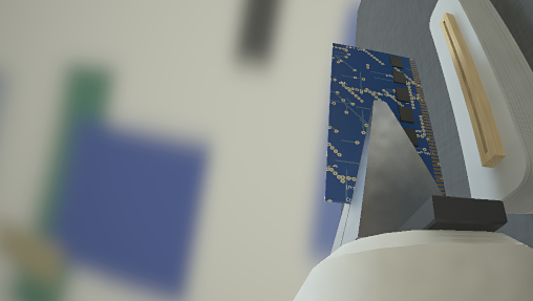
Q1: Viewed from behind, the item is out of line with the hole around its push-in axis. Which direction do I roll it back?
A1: Clockwise

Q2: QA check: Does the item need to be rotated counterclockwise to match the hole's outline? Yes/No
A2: No

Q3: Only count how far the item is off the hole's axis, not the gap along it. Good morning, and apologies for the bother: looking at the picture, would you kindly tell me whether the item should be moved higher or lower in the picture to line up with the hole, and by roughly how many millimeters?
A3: Higher, by 27.6 mm
